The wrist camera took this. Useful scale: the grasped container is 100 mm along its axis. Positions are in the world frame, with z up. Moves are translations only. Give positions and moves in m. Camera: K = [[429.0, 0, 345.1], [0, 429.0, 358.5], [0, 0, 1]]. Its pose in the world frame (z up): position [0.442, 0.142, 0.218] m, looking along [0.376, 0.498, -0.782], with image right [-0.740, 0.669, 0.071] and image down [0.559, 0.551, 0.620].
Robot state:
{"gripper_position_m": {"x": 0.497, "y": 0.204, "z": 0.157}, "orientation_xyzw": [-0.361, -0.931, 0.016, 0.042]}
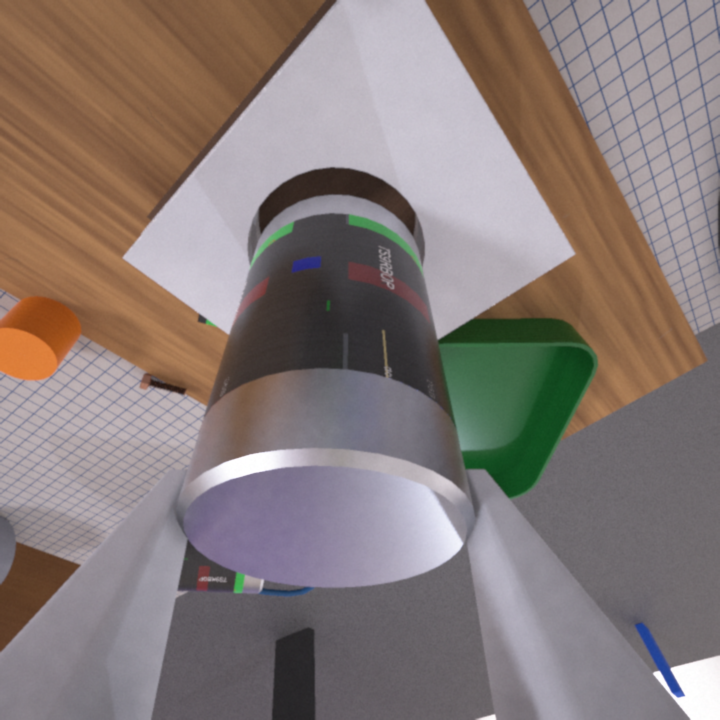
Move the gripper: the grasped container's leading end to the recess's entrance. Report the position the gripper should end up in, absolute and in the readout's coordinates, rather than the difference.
{"x": 0.496, "y": 0.203, "z": 0.149}

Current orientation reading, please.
[-0.361, -0.931, 0.016, 0.042]
